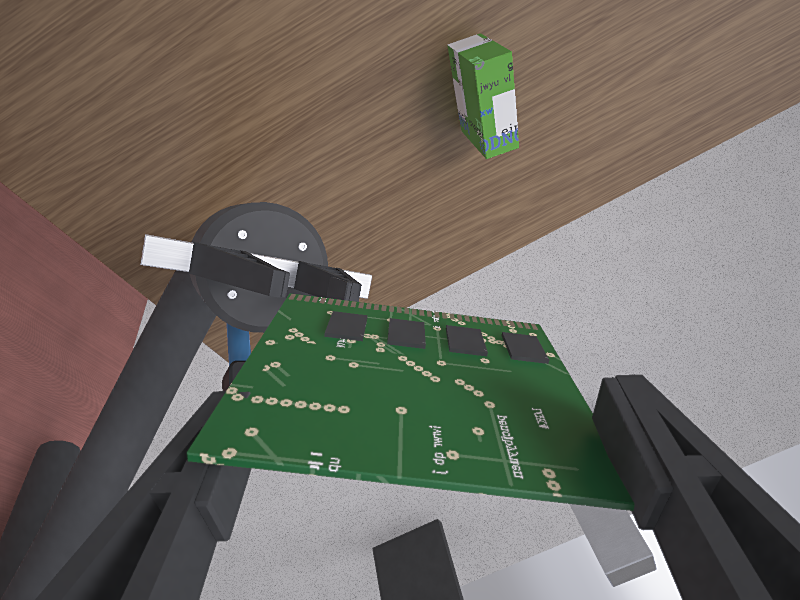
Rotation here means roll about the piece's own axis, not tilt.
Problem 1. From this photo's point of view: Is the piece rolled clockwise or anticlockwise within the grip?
clockwise
